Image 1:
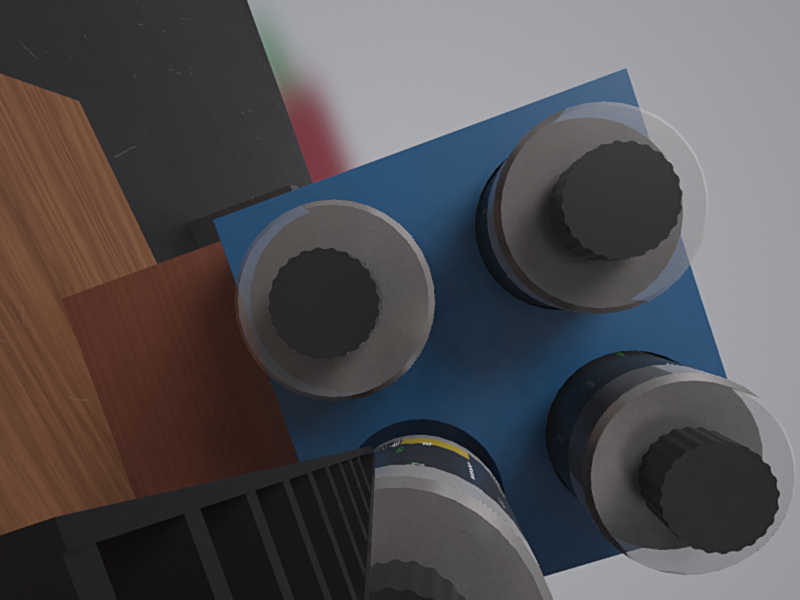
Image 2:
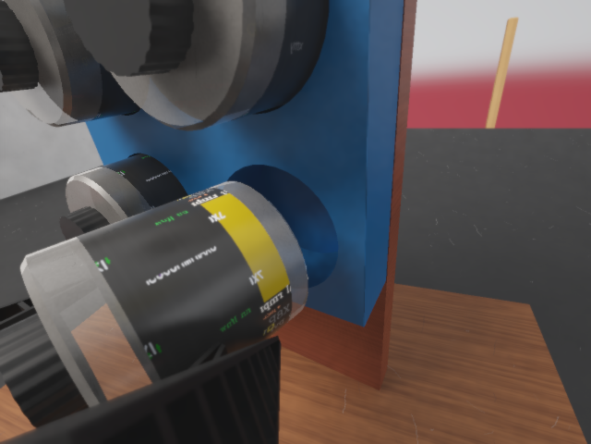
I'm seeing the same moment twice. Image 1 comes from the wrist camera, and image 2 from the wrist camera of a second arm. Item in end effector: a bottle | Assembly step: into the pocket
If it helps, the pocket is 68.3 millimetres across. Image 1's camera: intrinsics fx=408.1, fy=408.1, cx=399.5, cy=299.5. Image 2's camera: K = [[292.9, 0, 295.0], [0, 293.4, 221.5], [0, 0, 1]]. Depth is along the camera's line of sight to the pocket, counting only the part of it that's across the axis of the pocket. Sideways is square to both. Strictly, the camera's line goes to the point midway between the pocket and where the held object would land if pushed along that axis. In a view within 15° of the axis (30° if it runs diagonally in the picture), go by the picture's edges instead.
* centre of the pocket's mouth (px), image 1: (422, 499)
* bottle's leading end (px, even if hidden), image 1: (421, 524)
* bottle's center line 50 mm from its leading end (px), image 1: (410, 593)
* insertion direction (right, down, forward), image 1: [0.05, -0.05, 1.00]
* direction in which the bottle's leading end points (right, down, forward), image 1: [0.11, 0.18, 0.98]
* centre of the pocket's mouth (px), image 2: (273, 232)
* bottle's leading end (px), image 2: (257, 250)
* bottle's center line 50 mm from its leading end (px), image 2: (145, 314)
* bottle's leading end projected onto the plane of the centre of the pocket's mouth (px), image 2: (275, 233)
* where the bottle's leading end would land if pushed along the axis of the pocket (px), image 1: (421, 503)

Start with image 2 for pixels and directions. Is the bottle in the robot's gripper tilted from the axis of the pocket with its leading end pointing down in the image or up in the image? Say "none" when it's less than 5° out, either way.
down

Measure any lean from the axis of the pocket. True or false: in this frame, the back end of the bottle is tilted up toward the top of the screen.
True

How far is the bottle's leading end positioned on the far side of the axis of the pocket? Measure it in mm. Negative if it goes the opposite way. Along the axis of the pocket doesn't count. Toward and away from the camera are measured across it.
0

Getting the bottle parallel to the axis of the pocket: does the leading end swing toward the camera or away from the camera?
away

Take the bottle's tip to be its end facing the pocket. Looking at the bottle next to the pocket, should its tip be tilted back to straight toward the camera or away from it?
Its tip should be tilted back away from the camera.

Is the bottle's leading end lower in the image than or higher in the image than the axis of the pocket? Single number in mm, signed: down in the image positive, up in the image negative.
1

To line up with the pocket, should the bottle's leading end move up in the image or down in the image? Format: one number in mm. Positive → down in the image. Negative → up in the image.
-1

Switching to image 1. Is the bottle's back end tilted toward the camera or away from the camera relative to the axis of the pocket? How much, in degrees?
toward, 13°

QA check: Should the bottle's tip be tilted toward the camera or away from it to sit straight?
The tip should be tilted 13° toward the camera.
